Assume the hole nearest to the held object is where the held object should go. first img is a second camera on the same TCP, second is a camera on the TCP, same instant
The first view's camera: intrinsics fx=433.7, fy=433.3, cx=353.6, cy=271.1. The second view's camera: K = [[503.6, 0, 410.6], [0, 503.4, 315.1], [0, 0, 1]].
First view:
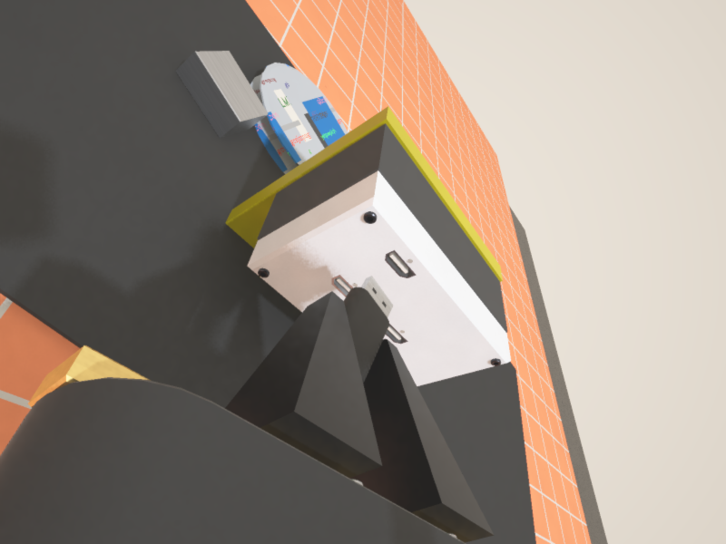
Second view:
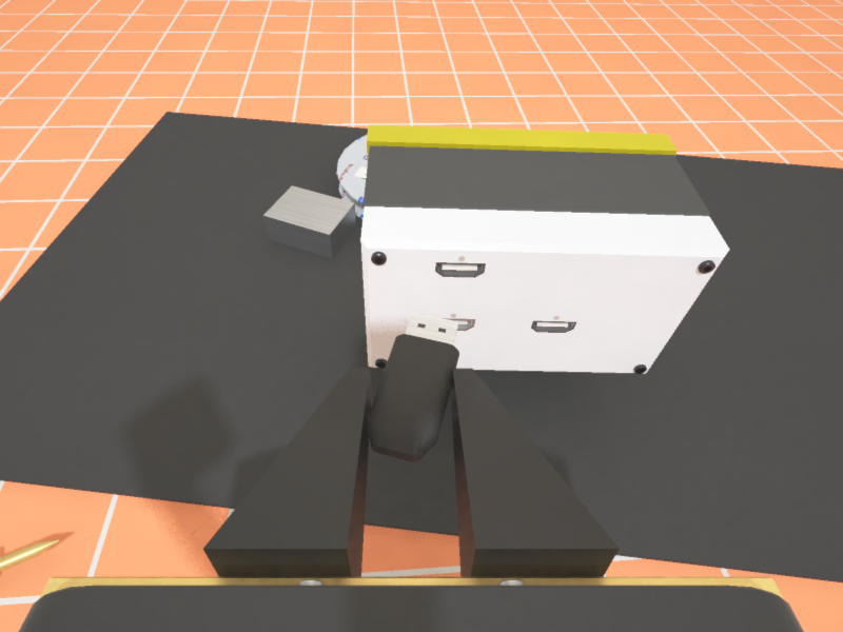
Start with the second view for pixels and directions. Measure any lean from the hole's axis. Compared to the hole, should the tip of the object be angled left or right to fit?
Left.
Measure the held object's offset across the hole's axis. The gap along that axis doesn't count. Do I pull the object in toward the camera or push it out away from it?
Pull it in toward the camera, 1 mm.
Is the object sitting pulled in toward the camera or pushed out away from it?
Pushed out away from the camera, 1 mm.
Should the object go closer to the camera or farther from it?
Closer
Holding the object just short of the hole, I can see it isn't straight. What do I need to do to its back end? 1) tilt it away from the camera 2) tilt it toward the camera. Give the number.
2
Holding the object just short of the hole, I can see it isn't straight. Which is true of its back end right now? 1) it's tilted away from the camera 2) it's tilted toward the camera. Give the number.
1
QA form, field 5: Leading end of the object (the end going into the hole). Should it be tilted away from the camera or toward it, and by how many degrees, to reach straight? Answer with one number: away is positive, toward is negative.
4°
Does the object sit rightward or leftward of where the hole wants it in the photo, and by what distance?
Leftward, 9 mm
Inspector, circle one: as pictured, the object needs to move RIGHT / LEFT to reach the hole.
Right
